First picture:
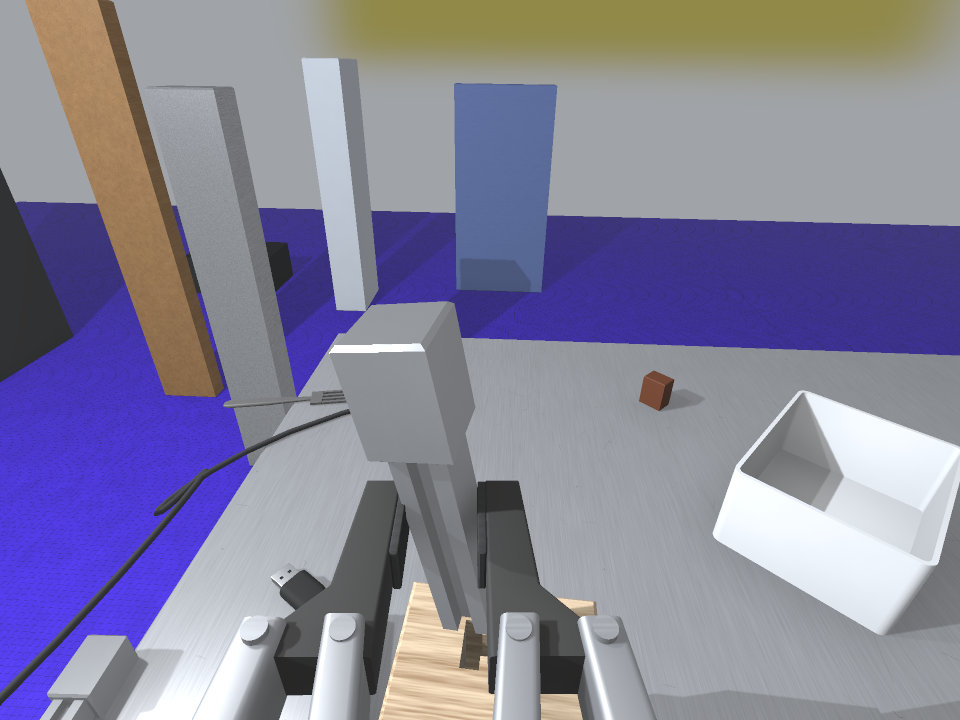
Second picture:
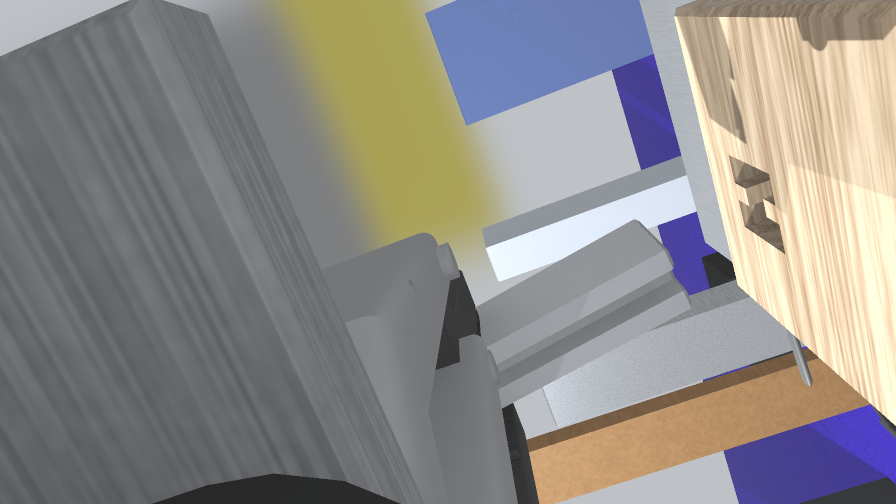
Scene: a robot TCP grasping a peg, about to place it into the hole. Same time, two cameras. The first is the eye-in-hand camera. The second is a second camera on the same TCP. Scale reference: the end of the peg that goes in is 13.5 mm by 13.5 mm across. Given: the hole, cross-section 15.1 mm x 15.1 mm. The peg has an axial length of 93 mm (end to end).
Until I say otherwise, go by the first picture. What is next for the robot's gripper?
Swing the peg's back end 10° right, pivoting on its leading end. Turn it 7° counterclockwise, as seen from its back end. Shift the peg 4 mm right and 1 mm away from the camera. Then guide it straight in.
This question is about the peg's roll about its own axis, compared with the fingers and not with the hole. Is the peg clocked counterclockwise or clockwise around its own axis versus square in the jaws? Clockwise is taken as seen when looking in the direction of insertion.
Clockwise
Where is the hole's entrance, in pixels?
[487, 645]
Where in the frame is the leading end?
[472, 610]
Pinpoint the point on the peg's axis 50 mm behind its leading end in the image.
[437, 482]
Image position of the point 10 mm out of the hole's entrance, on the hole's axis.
[487, 625]
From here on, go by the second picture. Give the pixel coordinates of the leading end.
[665, 260]
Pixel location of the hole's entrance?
[755, 202]
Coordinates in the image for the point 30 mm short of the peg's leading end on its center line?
[520, 339]
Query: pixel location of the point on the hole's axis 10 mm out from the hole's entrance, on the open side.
[701, 222]
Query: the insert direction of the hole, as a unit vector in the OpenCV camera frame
[0.93, -0.34, -0.10]
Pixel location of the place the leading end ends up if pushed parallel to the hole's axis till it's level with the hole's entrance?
[763, 226]
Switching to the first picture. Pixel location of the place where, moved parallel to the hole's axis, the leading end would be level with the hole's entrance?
[472, 647]
